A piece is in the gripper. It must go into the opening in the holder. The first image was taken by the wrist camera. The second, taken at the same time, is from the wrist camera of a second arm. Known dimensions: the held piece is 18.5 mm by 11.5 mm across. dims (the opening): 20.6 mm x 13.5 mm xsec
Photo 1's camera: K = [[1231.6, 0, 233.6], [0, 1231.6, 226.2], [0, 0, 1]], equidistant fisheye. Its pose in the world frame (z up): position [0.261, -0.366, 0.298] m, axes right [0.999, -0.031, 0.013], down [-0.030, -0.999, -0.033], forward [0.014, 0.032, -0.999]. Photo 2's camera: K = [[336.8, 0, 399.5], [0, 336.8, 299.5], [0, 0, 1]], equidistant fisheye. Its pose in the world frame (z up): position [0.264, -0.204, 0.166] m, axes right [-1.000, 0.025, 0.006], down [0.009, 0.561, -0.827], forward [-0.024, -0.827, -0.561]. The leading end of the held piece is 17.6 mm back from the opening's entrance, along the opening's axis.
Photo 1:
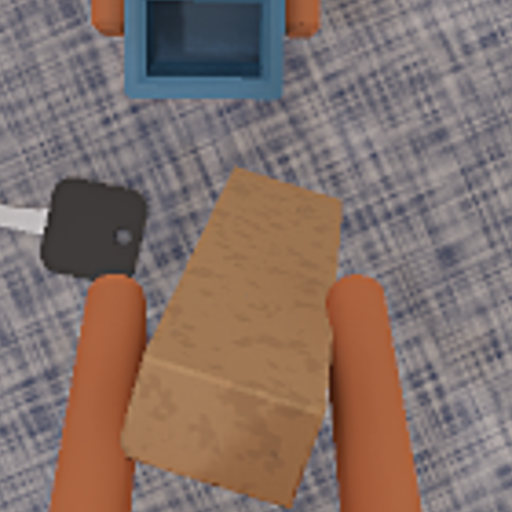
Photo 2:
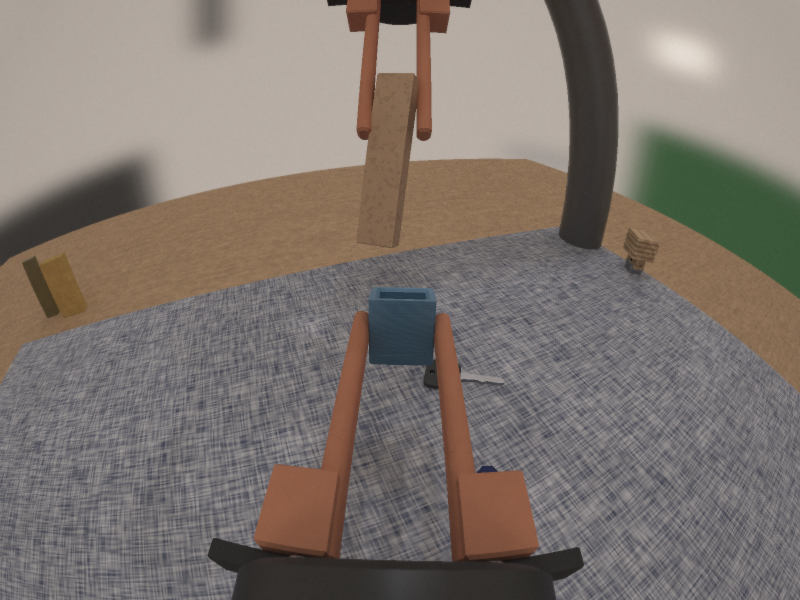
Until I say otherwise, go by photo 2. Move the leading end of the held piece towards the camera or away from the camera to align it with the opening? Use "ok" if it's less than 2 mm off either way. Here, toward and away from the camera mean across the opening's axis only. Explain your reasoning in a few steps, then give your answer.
Tip at (377, 244), opening at (402, 293)
Gap along the axis ≈ 17.6 mm
Pushed straight in, it lands at (377, 278)
Its miss has a component of 14.6 px away from the camera
Scale that way ≈ 0.53 px/mm
Offset = 14.6 / 0.53 = 27.5 mm
Answer: Towards
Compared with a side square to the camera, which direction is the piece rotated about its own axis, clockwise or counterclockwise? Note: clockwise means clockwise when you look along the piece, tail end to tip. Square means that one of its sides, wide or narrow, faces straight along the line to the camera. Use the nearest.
Clockwise
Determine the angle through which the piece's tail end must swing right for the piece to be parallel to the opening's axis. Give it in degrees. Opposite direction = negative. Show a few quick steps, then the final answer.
Tip at (377, 244)
50 mm back along its center line: (389, 145)
If it were straight, that would be at (379, 144)
The difference has a component of 10.4 px right
At about 2.06 px/mm, that's 10.4 / 2.06 = 5.0 mm
Its tail end leans asin(5.0 / 50) = 6° that way, so its tip points left
Answer: -6
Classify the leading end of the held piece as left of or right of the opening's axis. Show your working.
Tip at (377, 244), opening at (402, 293)
Gap along the axis ≈ 17.6 mm
Pushed straight in, it lands at (377, 278)
Its miss has a component of 25.1 px left
Scale that way ≈ 2.12 px/mm
Offset = 25.1 / 2.12 = 11.8 mm
Answer: Left
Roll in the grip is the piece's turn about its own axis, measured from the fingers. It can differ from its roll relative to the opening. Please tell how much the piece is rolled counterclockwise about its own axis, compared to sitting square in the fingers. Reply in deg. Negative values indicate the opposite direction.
-16
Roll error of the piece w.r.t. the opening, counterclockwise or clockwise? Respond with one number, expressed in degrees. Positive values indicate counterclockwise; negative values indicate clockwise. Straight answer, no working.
-16
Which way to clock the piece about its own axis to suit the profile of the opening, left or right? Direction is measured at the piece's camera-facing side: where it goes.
Right
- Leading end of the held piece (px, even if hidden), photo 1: (278, 214)
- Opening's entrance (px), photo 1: (204, 40)
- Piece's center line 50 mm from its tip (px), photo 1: (251, 314)
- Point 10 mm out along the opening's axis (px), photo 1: (202, 46)
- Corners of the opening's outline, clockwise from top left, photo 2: (380, 288), (425, 290), (427, 298), (377, 297)
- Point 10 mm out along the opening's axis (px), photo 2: (403, 271)
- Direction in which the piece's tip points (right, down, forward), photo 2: [-0.12, 0.95, 0.29]
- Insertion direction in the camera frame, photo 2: [-0.02, 0.96, 0.29]
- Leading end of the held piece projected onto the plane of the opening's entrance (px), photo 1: (275, 189)
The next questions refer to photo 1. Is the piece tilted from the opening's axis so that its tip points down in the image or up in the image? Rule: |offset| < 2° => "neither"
neither
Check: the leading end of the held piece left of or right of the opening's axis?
Right
